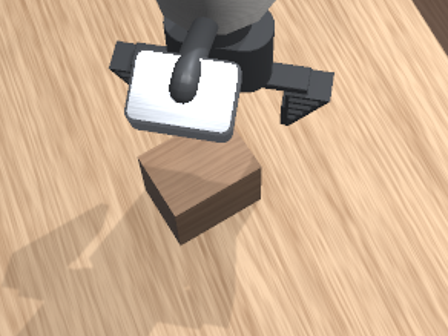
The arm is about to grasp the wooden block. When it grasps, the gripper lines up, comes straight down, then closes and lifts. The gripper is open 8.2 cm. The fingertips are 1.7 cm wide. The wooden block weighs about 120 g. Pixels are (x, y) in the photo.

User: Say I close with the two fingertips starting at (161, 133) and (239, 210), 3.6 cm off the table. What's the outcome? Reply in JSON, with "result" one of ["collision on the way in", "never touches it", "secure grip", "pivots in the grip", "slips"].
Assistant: {"result": "secure grip"}
